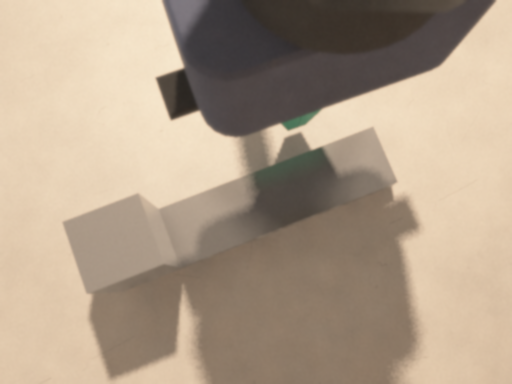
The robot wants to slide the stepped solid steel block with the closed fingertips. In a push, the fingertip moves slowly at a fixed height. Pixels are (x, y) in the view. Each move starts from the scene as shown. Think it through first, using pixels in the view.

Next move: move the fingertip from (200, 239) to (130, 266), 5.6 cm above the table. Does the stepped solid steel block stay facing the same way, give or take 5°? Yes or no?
Center of mass: (195, 225)
Looking along the push, its line passes 1.1 cm left of the center of mass.
Pushing on the left turns it clockwise.
Answer: No

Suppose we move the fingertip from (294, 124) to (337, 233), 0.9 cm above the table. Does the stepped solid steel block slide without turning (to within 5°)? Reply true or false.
Center of mass: (195, 225)
Looking along the push, its line passes 6.6 cm left of the center of mass.
Pushing on the left turns it clockwise.
Answer: false
